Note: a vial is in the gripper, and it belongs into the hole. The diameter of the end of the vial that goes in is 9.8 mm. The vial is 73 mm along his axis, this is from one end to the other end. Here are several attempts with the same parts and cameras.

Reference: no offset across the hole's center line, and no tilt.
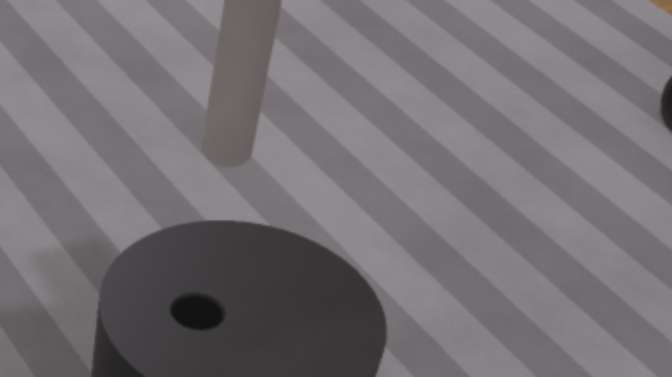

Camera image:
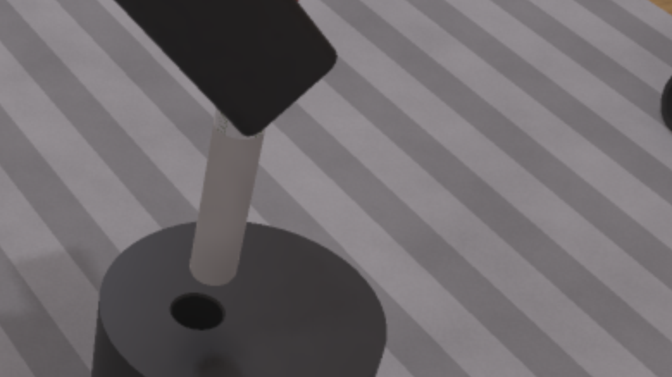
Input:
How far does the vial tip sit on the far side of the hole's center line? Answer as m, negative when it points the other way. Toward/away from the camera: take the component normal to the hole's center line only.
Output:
0.001
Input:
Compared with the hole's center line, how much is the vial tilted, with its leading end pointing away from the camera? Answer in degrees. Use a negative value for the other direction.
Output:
0

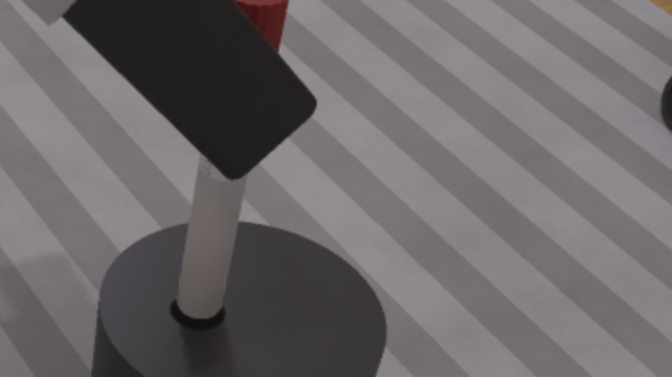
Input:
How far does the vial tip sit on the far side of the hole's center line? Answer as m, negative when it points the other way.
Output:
0.002
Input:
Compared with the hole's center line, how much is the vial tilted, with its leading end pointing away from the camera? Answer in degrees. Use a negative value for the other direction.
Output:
0

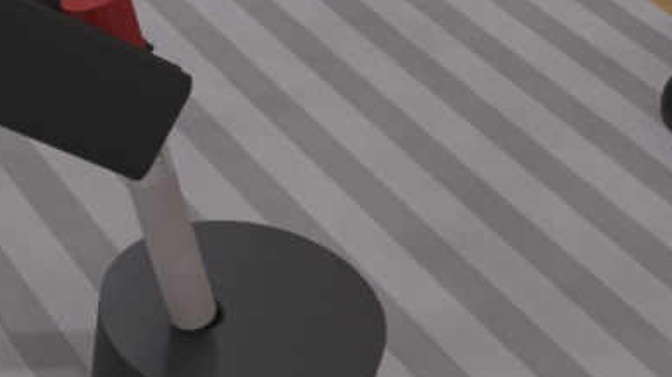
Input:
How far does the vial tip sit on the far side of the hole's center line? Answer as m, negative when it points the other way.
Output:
-0.004
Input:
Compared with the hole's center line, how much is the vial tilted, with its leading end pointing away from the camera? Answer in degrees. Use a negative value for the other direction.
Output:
-2

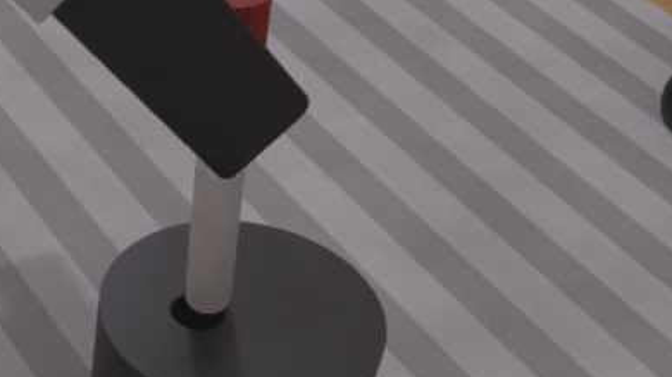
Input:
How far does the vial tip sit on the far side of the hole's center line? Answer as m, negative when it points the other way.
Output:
0.004
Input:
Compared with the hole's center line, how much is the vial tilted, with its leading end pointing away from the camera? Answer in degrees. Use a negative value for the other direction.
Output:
3
